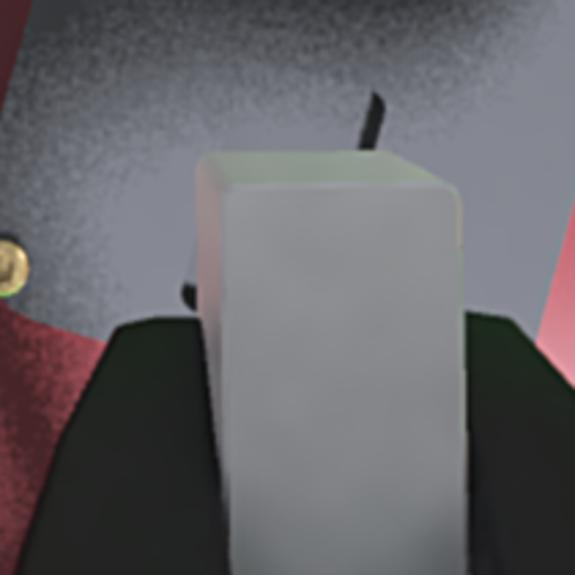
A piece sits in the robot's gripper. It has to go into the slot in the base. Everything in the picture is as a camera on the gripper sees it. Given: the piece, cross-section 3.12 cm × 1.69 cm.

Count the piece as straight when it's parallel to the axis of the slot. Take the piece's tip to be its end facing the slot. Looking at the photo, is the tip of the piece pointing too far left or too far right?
It's pointing too far left.
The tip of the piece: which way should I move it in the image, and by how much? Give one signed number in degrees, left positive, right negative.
-5°
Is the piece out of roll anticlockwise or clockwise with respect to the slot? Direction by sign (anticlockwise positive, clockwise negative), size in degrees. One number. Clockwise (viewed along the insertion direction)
16
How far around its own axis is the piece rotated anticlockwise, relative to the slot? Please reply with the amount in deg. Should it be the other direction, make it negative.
16
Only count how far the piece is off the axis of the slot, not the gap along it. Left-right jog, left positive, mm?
-2.4 mm
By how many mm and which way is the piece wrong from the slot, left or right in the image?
2.4 mm left
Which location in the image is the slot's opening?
(283, 201)
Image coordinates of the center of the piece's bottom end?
(301, 344)
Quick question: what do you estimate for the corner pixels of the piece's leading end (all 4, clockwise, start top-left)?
(195, 152), (400, 150), (408, 538), (200, 540)
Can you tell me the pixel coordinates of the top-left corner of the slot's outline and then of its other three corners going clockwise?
(246, 55), (390, 96), (319, 349), (176, 306)
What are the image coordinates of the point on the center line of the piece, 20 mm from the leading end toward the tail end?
(343, 409)
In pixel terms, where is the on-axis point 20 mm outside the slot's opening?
(292, 227)
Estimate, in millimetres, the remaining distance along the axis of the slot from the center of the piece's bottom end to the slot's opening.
Can't tell exactly from nearly end-on: probably 57 to 79 mm. A look from the side would help.
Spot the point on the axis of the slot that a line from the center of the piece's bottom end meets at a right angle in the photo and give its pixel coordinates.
(330, 335)
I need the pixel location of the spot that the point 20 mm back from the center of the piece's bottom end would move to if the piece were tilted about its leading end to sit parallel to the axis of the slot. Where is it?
(319, 411)
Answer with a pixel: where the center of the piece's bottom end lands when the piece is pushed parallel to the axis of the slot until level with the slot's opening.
(264, 207)
